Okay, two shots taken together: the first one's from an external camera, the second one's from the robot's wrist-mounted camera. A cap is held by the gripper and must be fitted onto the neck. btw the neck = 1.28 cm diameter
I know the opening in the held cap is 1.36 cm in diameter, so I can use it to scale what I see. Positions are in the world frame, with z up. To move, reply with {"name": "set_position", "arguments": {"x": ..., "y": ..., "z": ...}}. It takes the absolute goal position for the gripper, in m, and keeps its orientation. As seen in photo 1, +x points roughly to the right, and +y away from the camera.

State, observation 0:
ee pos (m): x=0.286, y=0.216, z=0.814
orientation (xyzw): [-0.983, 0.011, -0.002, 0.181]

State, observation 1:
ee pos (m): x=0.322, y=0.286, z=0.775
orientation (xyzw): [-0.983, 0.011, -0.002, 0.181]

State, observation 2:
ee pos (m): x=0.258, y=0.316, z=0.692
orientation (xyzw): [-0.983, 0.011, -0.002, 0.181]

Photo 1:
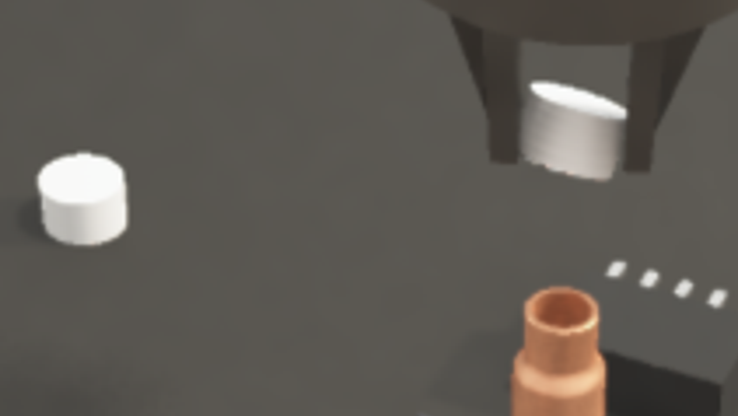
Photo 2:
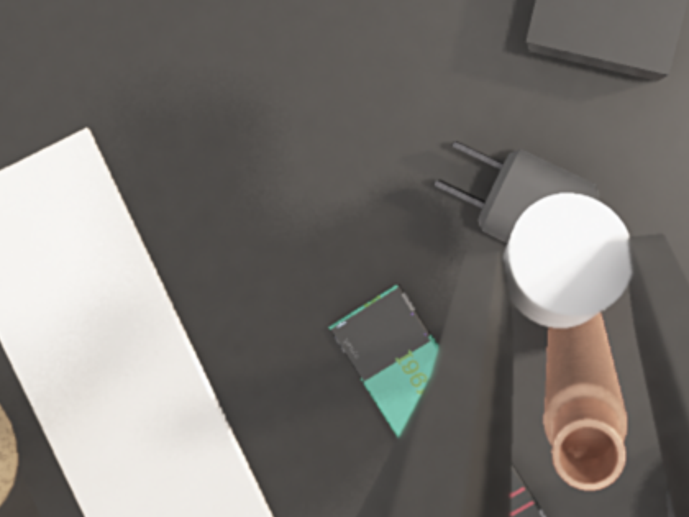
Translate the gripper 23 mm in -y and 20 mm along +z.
{"name": "set_position", "arguments": {"x": 0.258, "y": 0.293, "z": 0.712}}
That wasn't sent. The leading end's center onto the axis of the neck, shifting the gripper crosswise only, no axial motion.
{"name": "set_position", "arguments": {"x": 0.259, "y": 0.281, "z": 0.692}}
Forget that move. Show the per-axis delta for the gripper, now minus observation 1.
x=-0.064, y=0.030, z=-0.083
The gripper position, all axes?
x=0.258, y=0.316, z=0.692
